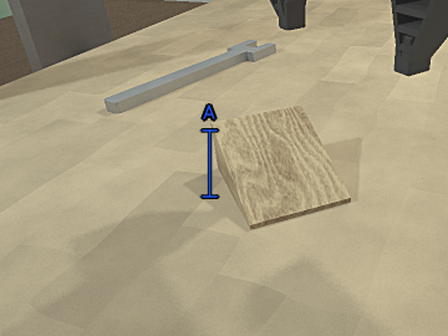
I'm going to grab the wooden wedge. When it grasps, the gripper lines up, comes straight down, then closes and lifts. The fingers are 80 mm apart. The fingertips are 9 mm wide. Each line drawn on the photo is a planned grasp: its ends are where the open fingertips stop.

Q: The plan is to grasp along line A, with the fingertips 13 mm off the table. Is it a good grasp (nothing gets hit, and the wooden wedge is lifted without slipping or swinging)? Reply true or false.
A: false
